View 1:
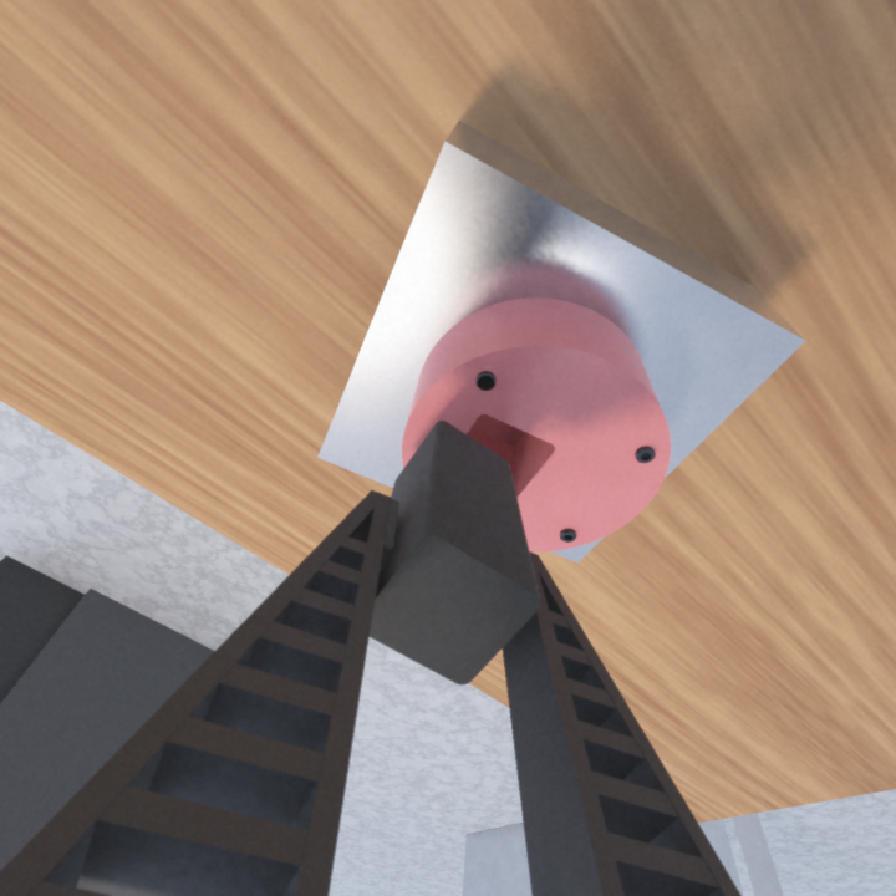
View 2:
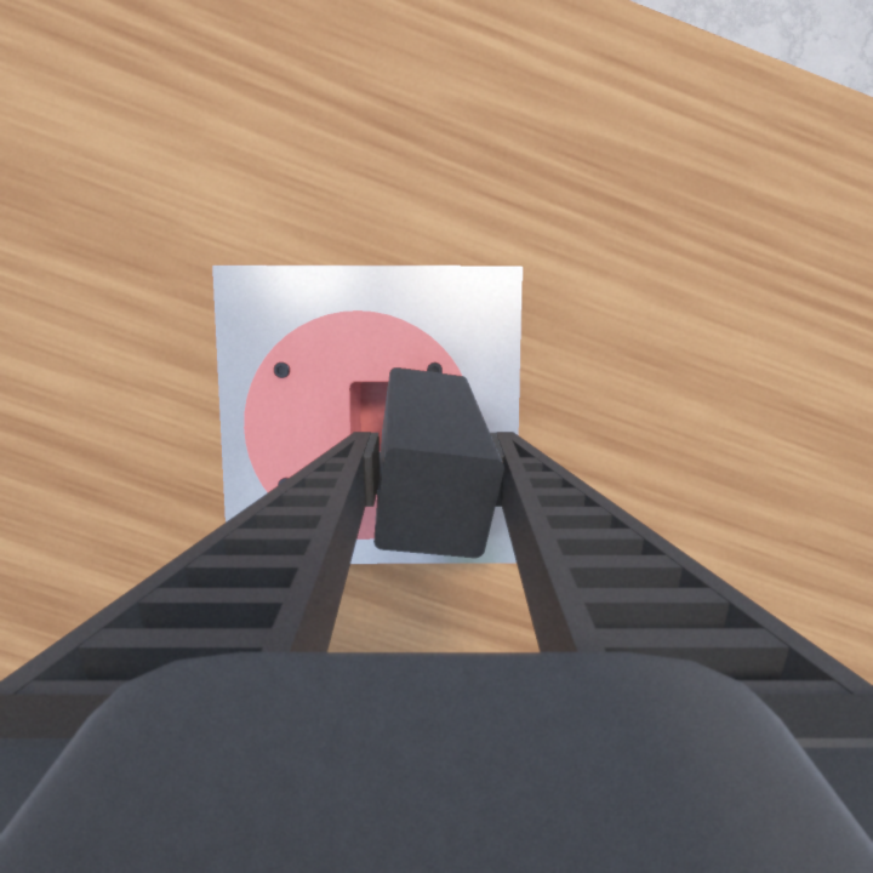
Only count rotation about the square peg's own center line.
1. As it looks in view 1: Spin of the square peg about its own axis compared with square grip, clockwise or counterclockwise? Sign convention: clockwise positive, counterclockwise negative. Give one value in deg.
+8.9
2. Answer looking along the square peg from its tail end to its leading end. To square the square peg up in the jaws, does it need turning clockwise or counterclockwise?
counterclockwise
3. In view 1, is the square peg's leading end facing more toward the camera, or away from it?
away
